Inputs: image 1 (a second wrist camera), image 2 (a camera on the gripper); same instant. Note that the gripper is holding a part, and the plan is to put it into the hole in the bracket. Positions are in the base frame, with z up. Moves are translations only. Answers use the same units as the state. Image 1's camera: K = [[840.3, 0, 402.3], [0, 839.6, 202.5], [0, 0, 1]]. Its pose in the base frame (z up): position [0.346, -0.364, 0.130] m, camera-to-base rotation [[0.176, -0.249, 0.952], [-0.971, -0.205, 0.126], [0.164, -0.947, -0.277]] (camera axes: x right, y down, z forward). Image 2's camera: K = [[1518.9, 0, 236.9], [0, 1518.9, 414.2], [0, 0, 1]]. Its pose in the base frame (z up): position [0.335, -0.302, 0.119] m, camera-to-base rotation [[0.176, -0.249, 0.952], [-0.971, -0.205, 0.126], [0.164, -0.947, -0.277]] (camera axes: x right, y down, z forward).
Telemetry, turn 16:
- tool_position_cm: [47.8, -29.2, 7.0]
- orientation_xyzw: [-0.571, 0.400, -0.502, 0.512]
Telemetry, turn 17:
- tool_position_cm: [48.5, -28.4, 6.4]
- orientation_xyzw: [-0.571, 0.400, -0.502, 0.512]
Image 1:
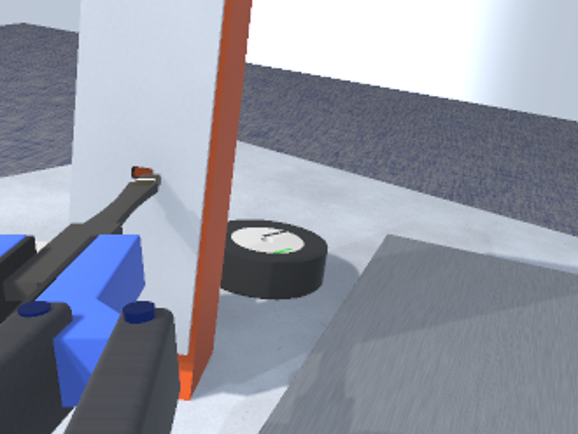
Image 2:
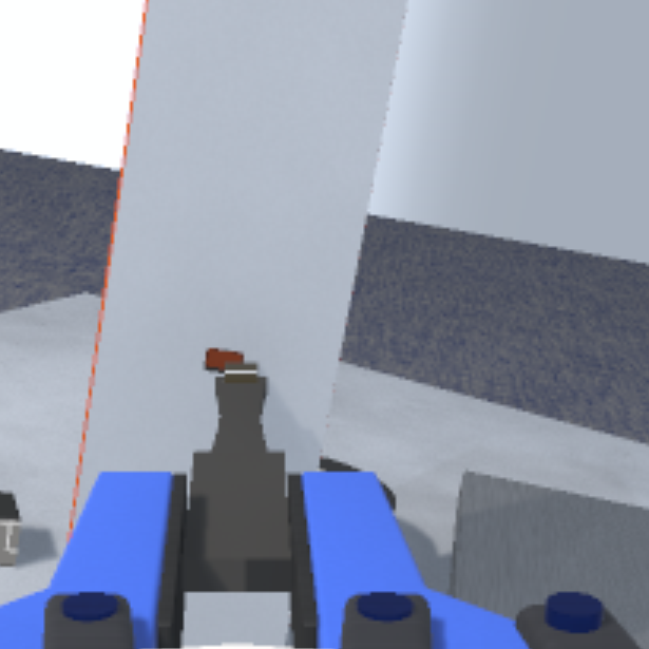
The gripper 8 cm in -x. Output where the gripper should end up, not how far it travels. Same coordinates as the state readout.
[40.5, -28.4, 6.4]
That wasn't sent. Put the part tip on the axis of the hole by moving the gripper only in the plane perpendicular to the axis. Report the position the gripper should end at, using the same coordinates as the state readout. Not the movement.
[48.5, -28.1, 6.5]
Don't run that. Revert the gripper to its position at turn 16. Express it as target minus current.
[-0.7, -0.8, 0.6]
